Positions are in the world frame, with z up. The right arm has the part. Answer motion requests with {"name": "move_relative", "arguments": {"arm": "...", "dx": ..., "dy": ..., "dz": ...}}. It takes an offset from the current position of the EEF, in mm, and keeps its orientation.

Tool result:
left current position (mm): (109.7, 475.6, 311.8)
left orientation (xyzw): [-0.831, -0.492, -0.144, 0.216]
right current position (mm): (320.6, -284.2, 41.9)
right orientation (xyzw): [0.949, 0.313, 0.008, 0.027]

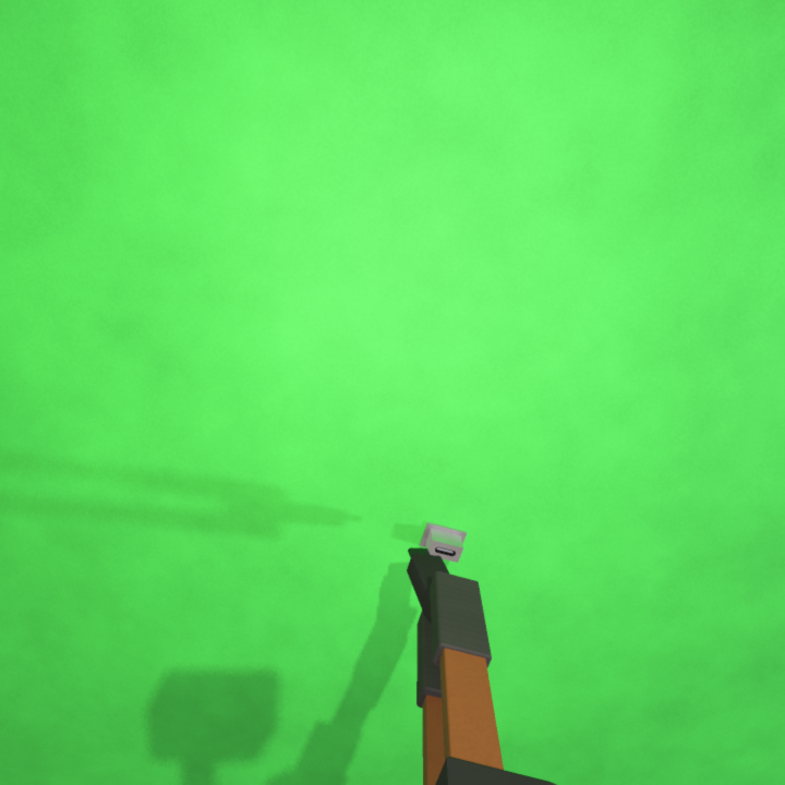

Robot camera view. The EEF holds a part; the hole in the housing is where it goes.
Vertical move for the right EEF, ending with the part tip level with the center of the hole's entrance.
{"name": "move_relative", "arguments": {"arm": "right", "dx": 0.0, "dy": 0.0, "dz": -7.9}}
